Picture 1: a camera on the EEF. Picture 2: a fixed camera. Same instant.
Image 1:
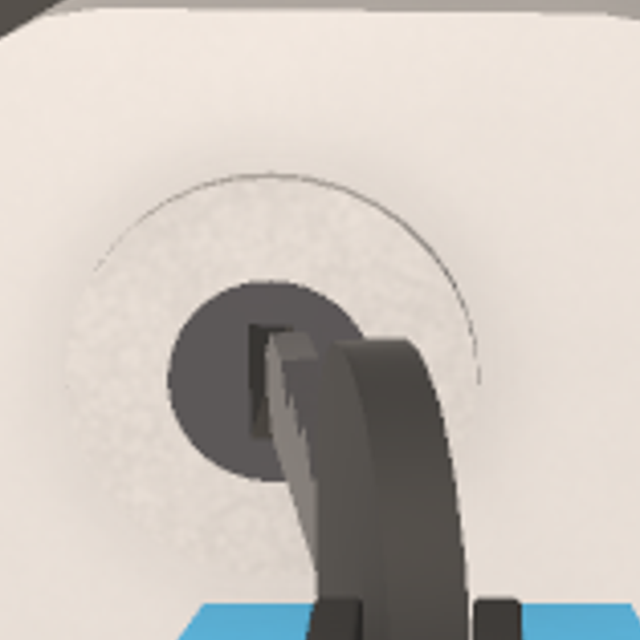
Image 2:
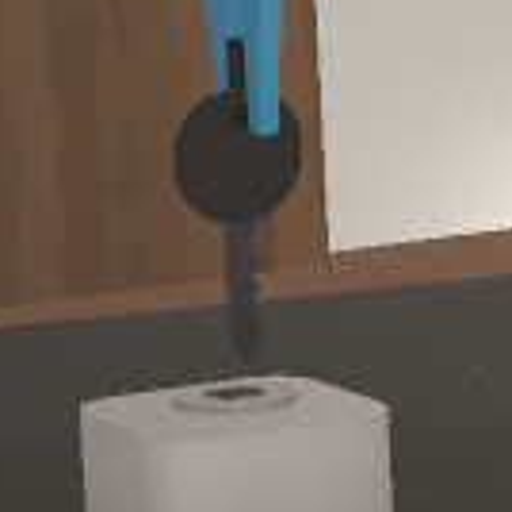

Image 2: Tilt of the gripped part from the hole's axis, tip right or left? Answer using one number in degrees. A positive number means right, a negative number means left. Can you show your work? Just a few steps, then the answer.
Tip at (246, 360)
50 mm back along its center line: (236, 115)
If it were straight, that would be at (231, 105)
The difference has a component of 4.2 px right
At about 5.24 px/mm, that's 4.2 / 5.24 = 0.8 mm
Its back end leans asin(0.8 / 50) = 1° that way, so its tip points left
So: -1
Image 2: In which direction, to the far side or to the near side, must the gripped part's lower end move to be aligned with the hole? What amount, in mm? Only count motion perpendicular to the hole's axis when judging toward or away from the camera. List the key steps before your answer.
Image 2: tip at (246, 360), hole at (234, 393)
Image 1: tip at (284, 368), hole at (271, 382)
Let g be the gap along the axis, d the offset away from image 2's camera, and s the offset to the right in image 2
s ≈ 2.6 mm
In image 2 it looks 6.2 mm out along the axis: 0.98 g + 0.19 d = 6.2
In image 1 it looks 0.4 mm across the axis (right is positive): -0.99 d + 0.12 s = 0.4
Solving: g = 6.3 mm, d = -0.1 mm
So: 0.1 mm to the far side
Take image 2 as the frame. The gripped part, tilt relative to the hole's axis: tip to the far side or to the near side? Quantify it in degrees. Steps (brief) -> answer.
If it were straight, the gripped part would be seen about 79° from end-on
It's seen about 69° from end-on
Its back end leans 79 - 69 = 10° to the near side, so its tip points to the far side
So: 10 degrees to the far side
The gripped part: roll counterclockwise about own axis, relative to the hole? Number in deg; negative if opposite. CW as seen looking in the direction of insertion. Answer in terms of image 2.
1
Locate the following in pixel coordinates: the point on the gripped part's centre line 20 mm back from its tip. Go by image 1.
(325, 482)
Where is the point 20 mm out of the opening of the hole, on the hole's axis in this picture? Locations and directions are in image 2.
(229, 292)
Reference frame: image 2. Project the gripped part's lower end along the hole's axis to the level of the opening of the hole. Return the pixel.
(248, 392)
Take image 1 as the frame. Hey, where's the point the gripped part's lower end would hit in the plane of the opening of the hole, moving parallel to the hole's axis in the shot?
(291, 344)
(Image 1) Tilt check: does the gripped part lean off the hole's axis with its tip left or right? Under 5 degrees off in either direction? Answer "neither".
Left
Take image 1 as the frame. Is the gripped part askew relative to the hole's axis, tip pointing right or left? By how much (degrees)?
10 degrees left
